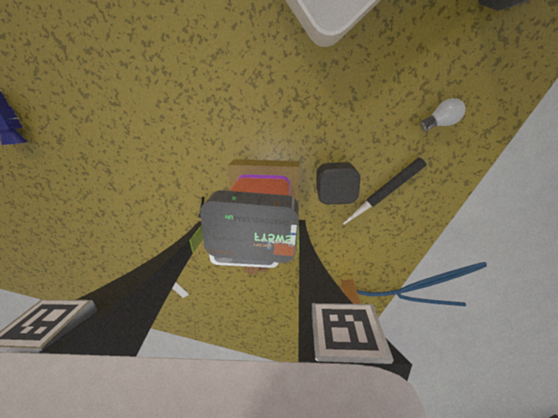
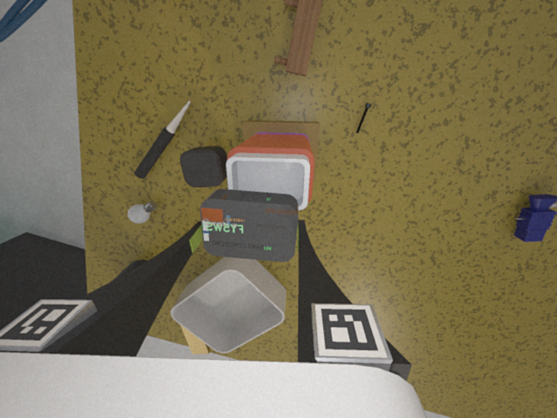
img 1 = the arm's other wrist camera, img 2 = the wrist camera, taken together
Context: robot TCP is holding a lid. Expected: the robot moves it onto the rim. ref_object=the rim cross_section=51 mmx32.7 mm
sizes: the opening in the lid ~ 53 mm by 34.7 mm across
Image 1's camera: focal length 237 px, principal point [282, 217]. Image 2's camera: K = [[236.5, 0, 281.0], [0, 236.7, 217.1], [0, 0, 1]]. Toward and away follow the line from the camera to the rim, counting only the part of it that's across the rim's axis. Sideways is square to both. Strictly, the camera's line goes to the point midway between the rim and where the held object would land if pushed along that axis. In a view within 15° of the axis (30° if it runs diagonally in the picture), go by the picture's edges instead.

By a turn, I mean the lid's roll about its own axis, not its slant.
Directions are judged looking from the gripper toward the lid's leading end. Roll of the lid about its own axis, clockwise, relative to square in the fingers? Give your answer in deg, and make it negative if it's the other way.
6
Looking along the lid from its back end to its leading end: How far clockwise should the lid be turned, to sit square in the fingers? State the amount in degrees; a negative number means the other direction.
-6
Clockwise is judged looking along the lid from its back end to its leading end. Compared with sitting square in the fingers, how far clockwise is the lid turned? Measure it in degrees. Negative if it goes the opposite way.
6
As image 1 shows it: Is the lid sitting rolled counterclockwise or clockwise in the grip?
Clockwise
